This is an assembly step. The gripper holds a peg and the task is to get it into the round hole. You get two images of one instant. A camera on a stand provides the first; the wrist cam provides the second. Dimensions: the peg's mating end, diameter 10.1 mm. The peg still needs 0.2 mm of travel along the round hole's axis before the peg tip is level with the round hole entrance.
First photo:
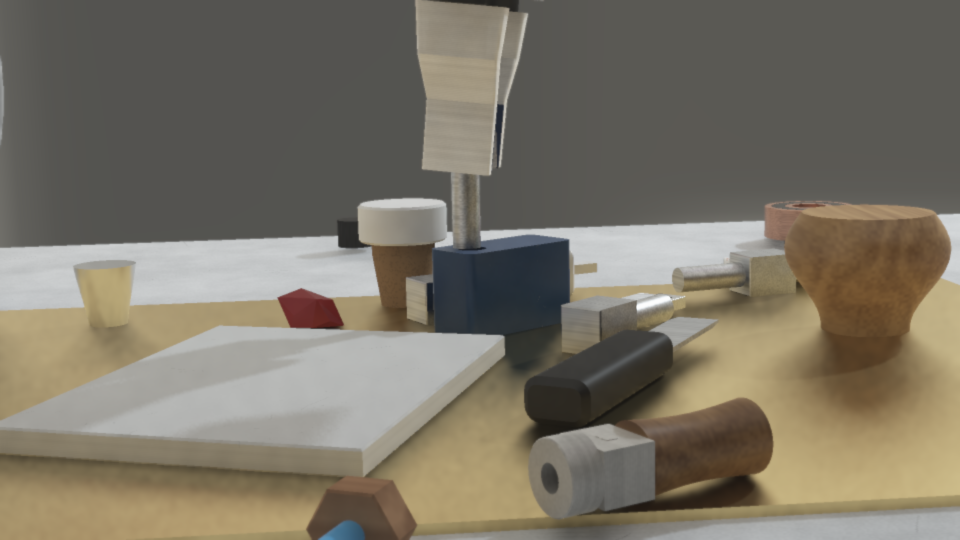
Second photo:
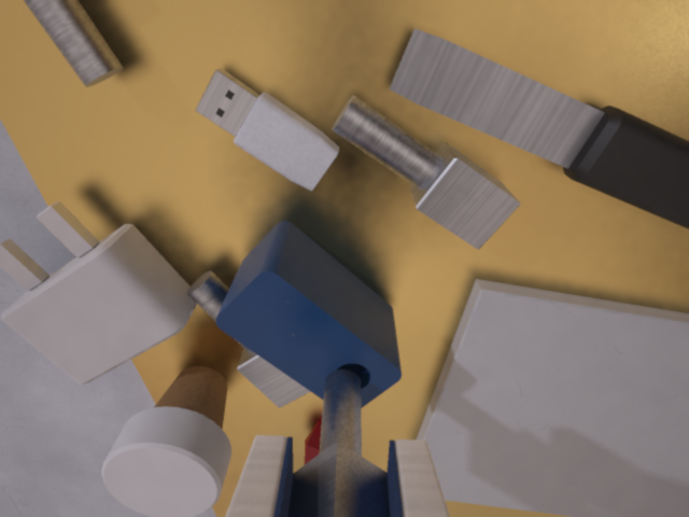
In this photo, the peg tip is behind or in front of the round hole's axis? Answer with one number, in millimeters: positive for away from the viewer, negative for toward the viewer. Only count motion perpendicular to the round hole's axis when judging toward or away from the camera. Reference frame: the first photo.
2.9

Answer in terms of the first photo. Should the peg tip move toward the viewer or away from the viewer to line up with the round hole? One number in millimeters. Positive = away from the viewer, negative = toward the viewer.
-2.9
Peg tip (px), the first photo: (467, 247)
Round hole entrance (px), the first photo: (472, 248)
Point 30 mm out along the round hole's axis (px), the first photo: (469, 164)
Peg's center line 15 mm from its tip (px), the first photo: (465, 205)
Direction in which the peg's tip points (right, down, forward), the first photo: [0.02, 0.99, 0.16]
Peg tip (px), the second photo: (342, 383)
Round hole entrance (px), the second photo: (352, 377)
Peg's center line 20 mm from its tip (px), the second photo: (340, 442)
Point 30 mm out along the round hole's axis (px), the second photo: (351, 474)
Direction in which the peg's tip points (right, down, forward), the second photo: [0.02, -0.48, 0.88]
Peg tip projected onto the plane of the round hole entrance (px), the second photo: (342, 382)
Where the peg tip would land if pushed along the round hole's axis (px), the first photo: (467, 247)

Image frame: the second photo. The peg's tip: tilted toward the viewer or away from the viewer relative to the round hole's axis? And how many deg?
0°
